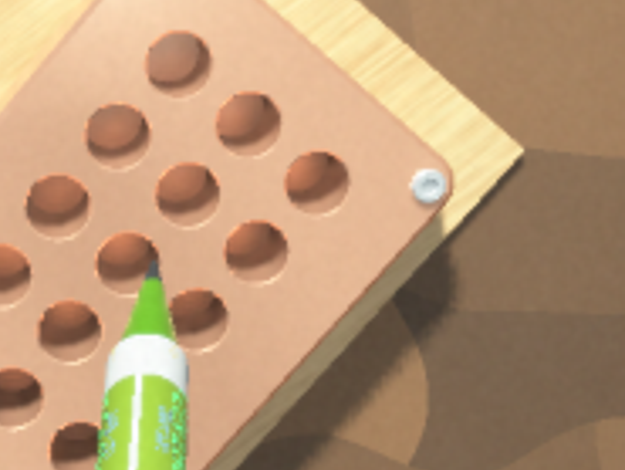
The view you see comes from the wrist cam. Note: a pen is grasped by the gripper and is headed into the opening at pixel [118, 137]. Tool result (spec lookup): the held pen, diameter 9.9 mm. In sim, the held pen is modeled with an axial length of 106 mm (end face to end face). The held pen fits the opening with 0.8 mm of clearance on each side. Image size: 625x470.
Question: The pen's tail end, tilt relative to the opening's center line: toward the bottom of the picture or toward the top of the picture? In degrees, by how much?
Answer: down, 18 degrees

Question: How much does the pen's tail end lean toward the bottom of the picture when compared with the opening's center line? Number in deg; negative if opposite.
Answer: 18

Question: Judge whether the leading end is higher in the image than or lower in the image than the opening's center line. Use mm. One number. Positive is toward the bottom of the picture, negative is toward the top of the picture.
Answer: 5.9

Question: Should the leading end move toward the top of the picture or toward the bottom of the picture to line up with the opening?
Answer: up
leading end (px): (154, 263)
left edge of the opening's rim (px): (85, 137)
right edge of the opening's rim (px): (150, 136)
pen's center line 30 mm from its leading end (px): (145, 398)
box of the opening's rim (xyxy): [85, 104, 150, 169]
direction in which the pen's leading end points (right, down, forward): [0.06, -0.53, 0.85]
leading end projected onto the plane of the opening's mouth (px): (123, 170)
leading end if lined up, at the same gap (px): (147, 220)
